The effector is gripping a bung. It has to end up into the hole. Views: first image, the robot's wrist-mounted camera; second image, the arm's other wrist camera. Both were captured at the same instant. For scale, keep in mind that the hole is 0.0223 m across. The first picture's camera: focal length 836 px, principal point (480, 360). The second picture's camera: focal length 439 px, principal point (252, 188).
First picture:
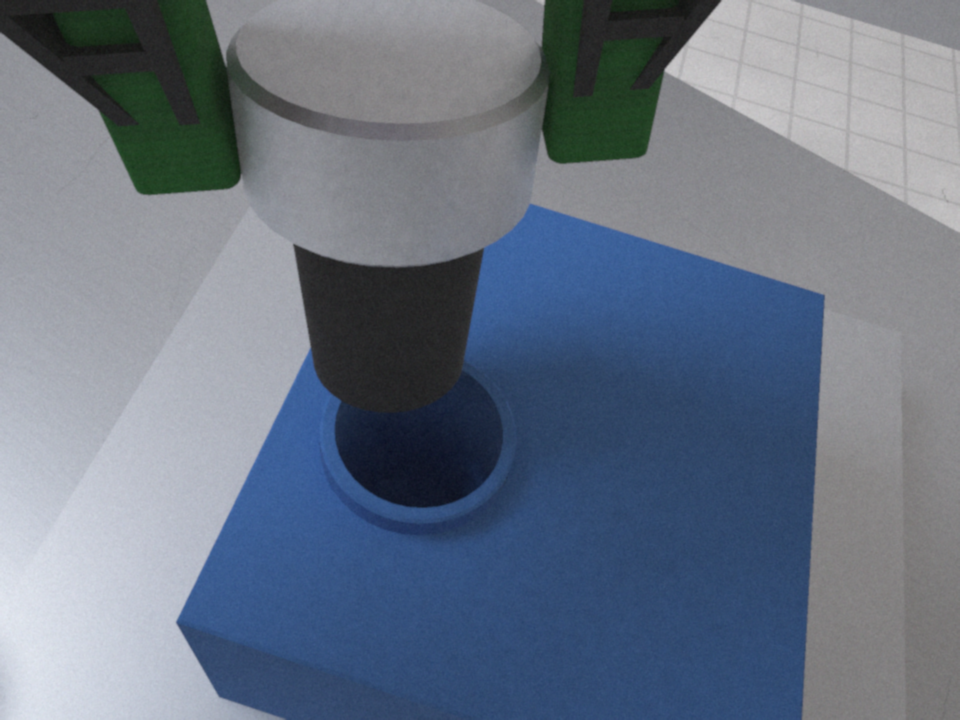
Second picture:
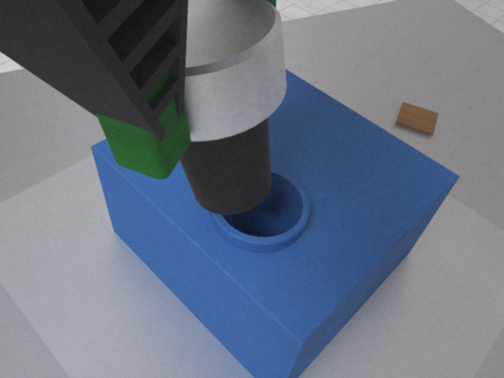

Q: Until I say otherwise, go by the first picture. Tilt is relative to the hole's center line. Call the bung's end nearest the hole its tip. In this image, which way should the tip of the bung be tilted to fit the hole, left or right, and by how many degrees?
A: Left, 4 degrees

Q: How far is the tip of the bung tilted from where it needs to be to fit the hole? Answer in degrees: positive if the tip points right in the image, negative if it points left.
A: +4°

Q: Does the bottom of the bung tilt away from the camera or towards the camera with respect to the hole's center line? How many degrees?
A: Towards, 11°

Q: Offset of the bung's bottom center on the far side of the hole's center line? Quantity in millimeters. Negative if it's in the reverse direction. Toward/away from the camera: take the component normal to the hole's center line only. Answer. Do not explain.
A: 5.9
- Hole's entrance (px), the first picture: (420, 428)
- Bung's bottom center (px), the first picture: (389, 356)
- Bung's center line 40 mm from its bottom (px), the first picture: (391, 57)
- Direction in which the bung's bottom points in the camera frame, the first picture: [-0.08, 0.70, 0.71]
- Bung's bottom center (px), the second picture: (232, 184)
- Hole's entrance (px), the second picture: (260, 201)
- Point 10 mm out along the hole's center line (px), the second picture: (264, 175)
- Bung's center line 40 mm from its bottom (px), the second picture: (198, 31)
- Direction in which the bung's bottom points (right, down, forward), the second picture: [0.12, 0.68, 0.72]
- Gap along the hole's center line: 7.5 mm
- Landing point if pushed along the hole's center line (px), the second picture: (230, 203)
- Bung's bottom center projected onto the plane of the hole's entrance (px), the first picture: (386, 386)
